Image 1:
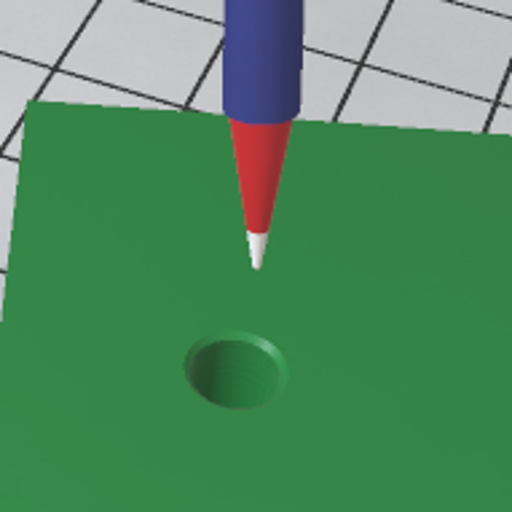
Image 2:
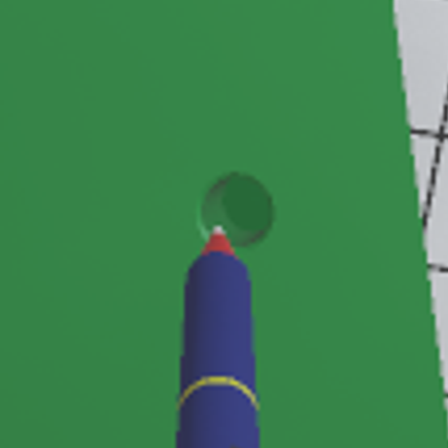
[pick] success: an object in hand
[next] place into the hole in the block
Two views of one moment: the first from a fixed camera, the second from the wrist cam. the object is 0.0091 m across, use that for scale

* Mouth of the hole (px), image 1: (236, 369)
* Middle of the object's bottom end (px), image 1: (256, 267)
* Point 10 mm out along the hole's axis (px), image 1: (244, 316)
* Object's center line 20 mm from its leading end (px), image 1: (261, 118)
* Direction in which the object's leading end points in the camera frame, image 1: [0.03, 0.89, 0.45]
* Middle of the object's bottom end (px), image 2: (217, 228)
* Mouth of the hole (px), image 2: (234, 213)
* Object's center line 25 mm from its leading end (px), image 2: (217, 292)
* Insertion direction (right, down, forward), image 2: [0.13, -0.31, 0.94]
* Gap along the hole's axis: 1.82 cm
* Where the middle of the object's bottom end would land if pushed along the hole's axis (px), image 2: (231, 218)
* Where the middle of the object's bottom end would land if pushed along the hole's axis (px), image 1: (241, 365)

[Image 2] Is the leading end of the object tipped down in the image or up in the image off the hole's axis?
Up

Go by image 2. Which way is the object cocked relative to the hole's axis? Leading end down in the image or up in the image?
Up

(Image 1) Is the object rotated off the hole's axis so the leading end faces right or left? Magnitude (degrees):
6° right

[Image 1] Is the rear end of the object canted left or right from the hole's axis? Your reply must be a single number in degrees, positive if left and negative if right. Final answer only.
6

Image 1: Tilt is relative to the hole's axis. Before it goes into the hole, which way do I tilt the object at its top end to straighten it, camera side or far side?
Camera side

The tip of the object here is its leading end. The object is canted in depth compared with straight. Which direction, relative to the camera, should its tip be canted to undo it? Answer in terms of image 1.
Away from the camera
